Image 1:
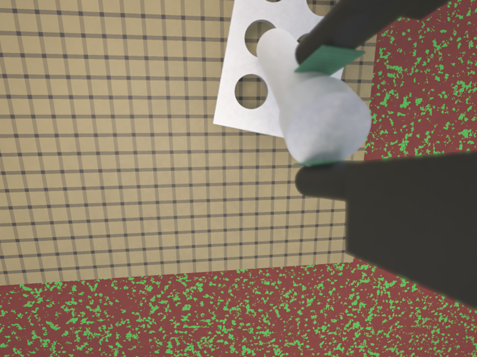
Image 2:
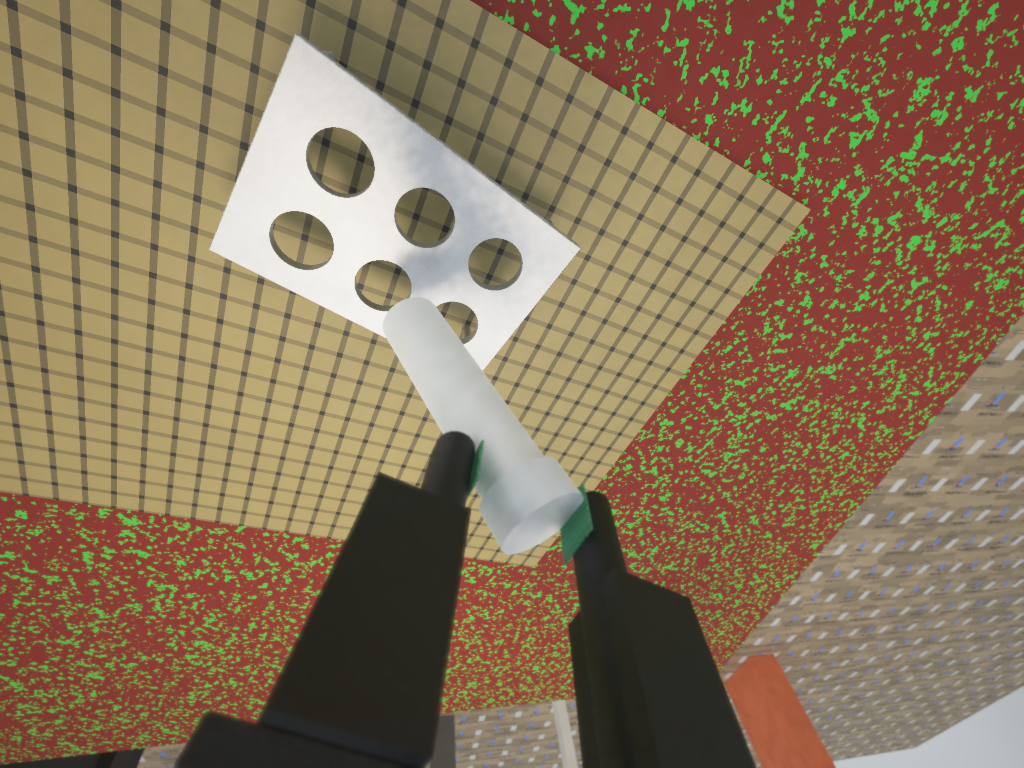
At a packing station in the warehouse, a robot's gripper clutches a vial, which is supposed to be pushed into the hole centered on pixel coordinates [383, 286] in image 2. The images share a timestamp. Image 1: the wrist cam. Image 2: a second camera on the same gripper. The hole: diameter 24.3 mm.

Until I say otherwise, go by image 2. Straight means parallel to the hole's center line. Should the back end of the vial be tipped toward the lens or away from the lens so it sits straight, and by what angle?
Toward the lens, 6.1°

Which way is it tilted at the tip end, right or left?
left

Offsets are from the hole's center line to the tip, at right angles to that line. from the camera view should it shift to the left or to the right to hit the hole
to the left
